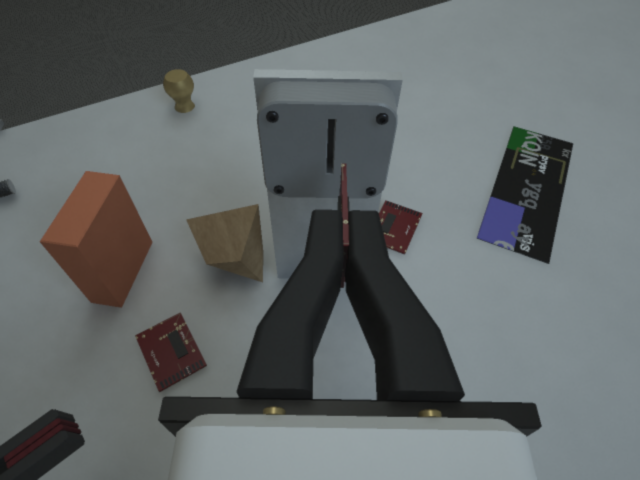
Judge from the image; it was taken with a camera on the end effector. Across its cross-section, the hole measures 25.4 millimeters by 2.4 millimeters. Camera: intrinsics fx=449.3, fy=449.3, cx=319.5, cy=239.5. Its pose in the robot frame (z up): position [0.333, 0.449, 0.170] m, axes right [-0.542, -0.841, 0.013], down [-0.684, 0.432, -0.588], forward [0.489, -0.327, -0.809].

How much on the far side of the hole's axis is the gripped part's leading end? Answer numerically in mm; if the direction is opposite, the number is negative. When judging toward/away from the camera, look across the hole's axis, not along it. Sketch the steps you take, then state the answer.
Leading end at (342, 188), hole at (330, 148)
Gap along the axis ≈ 10.7 mm
Pushed straight in, it lands at (341, 166)
Its miss has a component of 18.4 px away from the camera
Scale that way ≈ 2.03 px/mm
Offset = 18.4 / 2.03 = 9.1 mm
So: 9.1
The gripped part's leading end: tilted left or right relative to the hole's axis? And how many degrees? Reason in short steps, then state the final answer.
Leading end at (342, 188)
30 mm back along its center line: (343, 258)
If it were straight, that would be at (343, 258)
The difference has a component of 0.0 px left
At about 3.16 px/mm, that's 0.0 / 3.16 = 0.0 mm
Its rear end leans asin(0.0 / 30) = 0° that way
So: 0°
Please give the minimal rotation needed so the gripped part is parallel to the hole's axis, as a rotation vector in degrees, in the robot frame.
[0, 0, 0]
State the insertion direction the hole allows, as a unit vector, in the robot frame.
[0.83, -0.55, 0.00]
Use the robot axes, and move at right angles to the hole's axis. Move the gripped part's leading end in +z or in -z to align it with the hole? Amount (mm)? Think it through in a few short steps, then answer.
Move right ≈ -3.9 mm, along [-0.55, -0.83, 0.05]
Move away from the camera ≈ -9.0 mm, along [-0.03, -0.04, -1.00]
z: -3.9 × 0.05 + -9.0 × -1.0 = 8.8 mm
So: 8.8 mm +z
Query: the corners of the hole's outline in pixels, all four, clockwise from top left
(328, 119), (335, 119), (332, 174), (326, 173)
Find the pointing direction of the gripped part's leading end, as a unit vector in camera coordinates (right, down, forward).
[0.01, -0.81, 0.59]
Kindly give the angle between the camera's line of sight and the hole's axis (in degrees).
42
